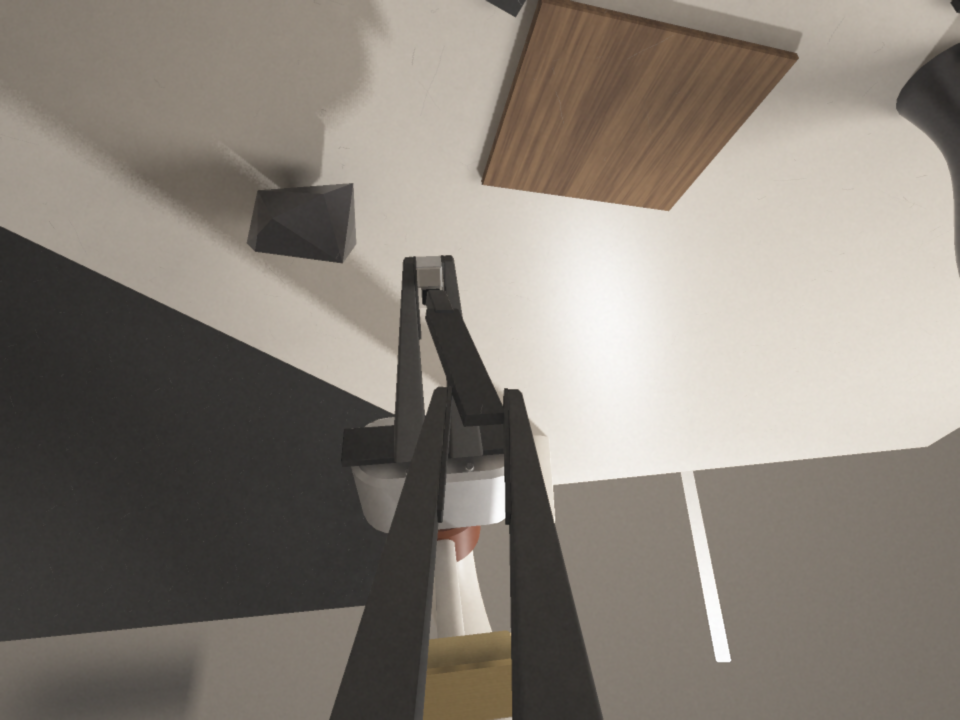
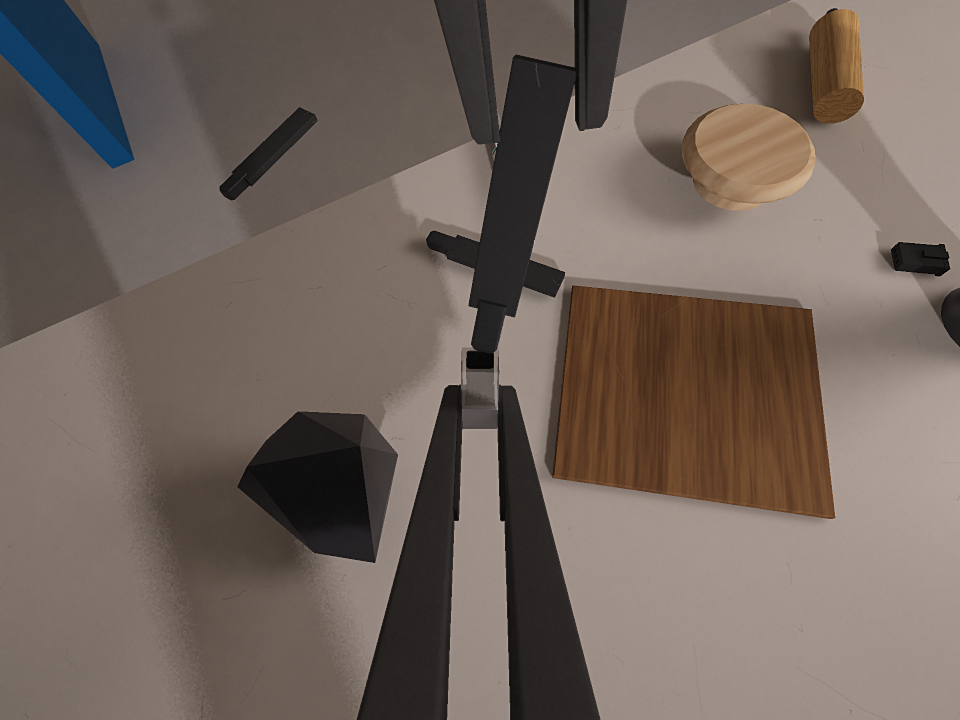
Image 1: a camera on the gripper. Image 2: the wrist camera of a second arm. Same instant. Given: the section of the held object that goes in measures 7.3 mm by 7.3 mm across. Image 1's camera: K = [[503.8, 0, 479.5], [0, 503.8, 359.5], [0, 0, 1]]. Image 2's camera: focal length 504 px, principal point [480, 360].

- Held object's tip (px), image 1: [434, 296]
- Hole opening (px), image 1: [431, 297]
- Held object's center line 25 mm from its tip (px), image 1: [449, 332]
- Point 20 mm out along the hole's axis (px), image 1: [434, 327]
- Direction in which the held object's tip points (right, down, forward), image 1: [-0.28, -0.61, 0.74]
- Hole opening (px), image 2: [480, 359]
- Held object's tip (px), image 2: [484, 345]
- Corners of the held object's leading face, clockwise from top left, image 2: [476, 337], [495, 342], [492, 354], [472, 349]
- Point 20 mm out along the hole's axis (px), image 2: [480, 299]
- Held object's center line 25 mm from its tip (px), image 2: [501, 266]
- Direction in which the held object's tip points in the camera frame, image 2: [-0.16, 0.77, 0.62]
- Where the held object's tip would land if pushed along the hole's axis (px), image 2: [484, 353]
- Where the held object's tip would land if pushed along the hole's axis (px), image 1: [434, 291]

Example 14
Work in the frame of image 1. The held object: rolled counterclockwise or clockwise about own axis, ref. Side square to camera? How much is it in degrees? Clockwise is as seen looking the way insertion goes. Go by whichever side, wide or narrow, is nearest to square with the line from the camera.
27° clockwise

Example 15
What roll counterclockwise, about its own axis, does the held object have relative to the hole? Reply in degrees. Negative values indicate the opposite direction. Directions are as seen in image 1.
-10

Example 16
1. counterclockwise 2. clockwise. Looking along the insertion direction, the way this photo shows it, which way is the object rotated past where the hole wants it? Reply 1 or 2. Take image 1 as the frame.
2

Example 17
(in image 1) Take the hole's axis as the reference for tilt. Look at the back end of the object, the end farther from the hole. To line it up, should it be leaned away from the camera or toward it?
Away

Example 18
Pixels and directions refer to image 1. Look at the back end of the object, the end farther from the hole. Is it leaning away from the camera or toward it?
Toward it

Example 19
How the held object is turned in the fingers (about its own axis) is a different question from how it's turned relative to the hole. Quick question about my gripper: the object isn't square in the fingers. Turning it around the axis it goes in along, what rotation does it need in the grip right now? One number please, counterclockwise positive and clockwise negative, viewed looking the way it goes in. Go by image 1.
10°

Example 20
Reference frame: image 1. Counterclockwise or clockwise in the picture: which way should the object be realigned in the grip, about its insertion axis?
counterclockwise

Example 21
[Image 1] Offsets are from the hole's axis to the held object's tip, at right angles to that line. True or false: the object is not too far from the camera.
True

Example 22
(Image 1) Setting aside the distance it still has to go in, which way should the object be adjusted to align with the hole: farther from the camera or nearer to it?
Farther

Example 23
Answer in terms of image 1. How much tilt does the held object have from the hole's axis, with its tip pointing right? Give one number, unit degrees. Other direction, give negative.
-9

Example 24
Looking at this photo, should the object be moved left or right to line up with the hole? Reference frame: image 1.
It should be moved left.

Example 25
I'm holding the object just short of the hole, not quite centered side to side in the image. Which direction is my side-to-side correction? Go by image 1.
Leftward.

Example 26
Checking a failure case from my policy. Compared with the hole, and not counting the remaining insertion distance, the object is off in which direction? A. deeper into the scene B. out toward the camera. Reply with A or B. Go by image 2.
A

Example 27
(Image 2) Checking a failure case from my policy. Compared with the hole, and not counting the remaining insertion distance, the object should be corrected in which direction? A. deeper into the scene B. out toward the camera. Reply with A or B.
B

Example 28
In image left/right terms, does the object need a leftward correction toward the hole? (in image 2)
Yes
